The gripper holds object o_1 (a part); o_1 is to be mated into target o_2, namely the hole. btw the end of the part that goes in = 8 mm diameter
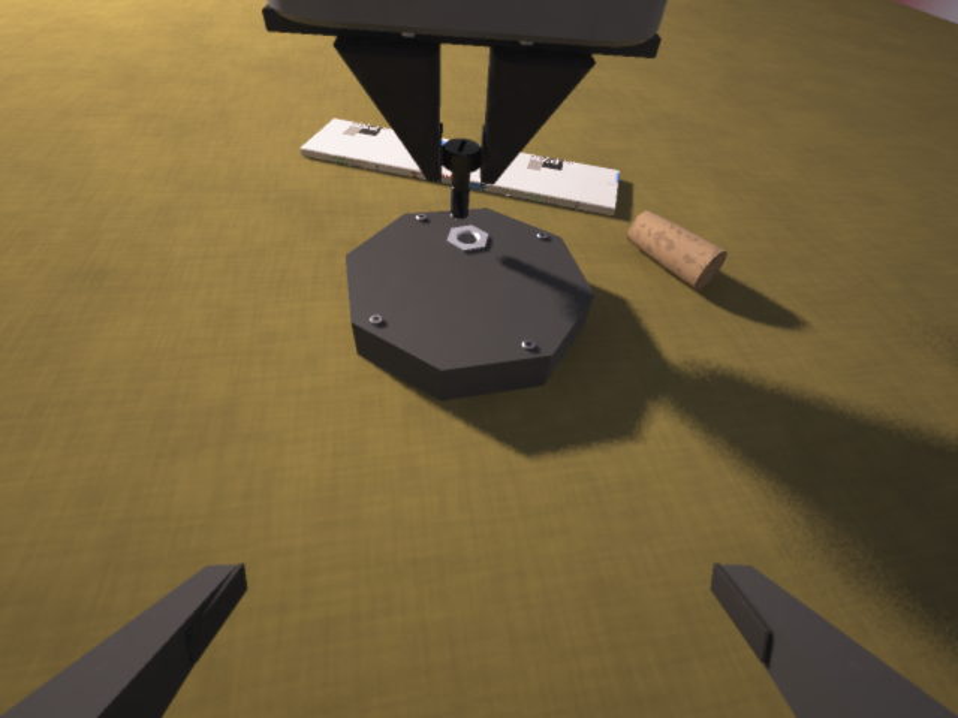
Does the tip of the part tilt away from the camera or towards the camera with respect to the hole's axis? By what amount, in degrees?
0°
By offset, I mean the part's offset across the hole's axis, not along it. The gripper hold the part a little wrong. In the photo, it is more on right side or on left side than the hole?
Left side
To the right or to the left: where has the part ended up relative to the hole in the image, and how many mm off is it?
To the left, 4.2 mm
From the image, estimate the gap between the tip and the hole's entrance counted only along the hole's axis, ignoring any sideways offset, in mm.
11.0 mm
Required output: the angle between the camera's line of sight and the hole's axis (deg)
56°
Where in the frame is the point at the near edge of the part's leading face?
(458,219)
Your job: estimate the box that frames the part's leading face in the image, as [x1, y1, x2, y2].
[450, 209, 468, 219]
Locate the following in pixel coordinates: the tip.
(459,214)
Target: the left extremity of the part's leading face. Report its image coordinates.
(450,214)
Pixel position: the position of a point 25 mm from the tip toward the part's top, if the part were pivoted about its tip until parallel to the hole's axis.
(461,157)
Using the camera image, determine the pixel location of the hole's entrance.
(467,237)
